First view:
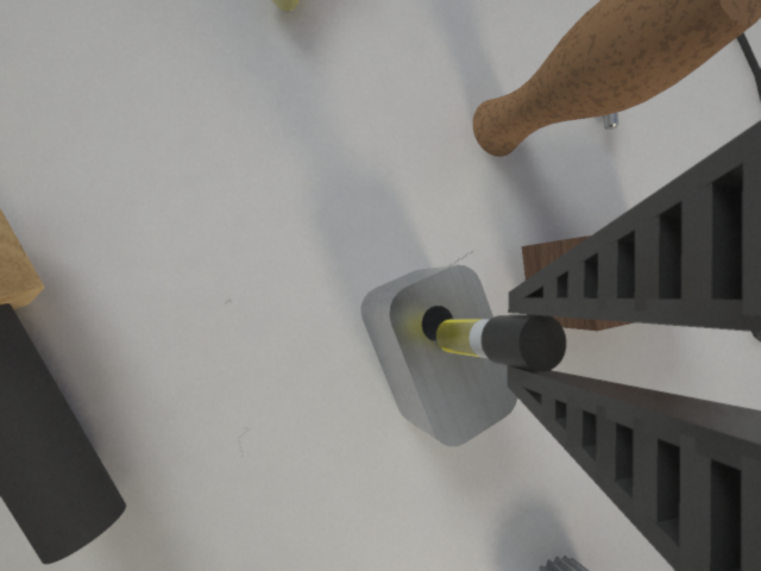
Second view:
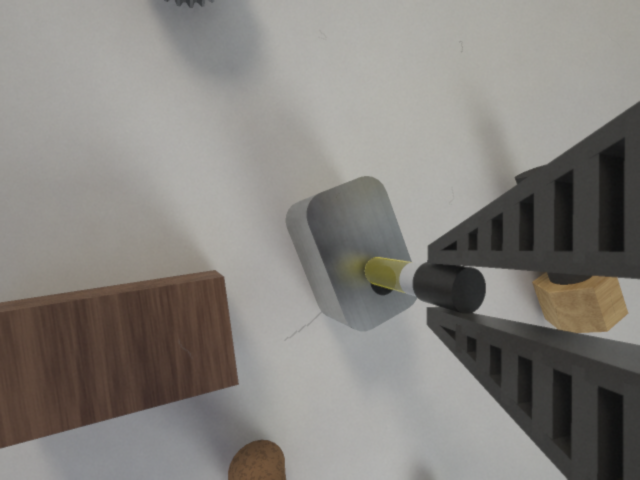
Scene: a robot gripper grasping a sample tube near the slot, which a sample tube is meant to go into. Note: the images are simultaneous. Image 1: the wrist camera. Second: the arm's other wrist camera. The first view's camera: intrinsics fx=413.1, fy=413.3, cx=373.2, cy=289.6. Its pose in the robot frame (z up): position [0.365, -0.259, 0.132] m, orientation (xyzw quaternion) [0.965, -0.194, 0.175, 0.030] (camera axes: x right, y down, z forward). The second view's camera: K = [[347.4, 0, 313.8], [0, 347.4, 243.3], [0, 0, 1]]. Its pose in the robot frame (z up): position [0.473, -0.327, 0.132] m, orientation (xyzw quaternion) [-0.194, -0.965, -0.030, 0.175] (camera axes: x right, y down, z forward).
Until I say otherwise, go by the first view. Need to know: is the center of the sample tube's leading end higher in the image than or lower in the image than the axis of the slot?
lower
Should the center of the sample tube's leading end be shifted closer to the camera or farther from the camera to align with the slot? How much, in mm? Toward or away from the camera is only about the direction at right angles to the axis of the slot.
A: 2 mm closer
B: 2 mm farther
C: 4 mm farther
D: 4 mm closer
D
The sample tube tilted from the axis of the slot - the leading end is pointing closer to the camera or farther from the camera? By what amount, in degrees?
4.1° farther
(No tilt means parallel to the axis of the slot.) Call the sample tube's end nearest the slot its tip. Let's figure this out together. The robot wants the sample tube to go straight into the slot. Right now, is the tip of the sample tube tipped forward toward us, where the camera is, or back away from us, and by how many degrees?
Back away from us, 4.1 degrees.
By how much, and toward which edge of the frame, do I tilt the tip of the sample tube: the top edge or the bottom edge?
2.9° toward the top edge
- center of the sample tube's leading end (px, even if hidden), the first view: [449, 335]
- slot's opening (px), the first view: [437, 323]
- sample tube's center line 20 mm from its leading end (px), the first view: [487, 338]
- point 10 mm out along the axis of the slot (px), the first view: [456, 326]
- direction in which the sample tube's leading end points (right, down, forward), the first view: [-0.29, 0.07, 0.95]
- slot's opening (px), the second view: [383, 280]
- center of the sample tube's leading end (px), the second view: [375, 270]
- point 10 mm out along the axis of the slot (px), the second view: [399, 283]
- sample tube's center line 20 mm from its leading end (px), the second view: [413, 278]
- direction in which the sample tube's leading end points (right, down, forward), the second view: [-0.41, -0.05, 0.91]
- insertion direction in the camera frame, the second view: [-0.35, 0.01, 0.94]
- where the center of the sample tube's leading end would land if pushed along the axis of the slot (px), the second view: [374, 270]
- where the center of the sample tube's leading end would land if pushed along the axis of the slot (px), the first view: [448, 335]
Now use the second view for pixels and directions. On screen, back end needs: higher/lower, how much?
Higher, 3.0°
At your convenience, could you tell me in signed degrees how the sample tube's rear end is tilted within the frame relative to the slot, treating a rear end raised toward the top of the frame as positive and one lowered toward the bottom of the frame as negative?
-3.0°
